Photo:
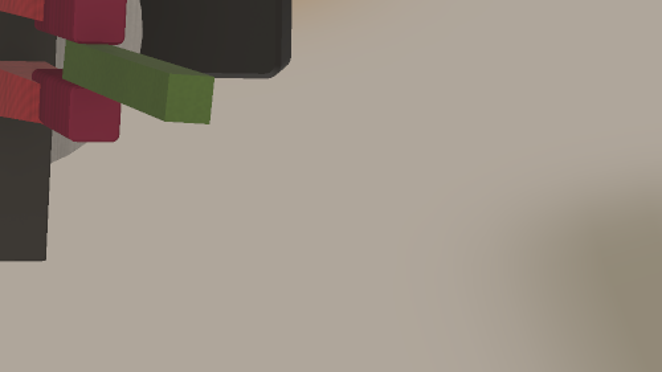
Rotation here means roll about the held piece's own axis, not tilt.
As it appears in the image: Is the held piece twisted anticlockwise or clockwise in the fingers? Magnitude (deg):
2.6° clockwise
